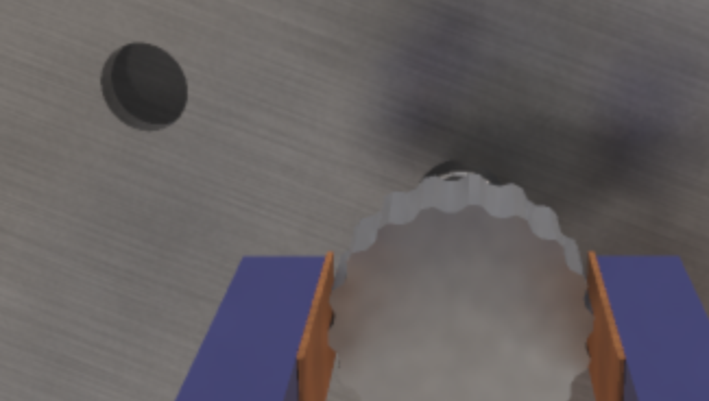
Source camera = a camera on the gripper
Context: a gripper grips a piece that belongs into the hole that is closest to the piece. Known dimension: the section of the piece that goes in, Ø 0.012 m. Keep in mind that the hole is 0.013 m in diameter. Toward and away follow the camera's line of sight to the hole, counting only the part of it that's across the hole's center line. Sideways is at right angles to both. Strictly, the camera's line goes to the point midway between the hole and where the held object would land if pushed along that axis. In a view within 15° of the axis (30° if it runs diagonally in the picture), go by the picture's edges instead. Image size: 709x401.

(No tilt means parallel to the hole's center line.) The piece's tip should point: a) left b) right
b
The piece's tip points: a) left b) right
a
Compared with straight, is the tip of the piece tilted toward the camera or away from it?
The tip is tilted 3° away from the camera.
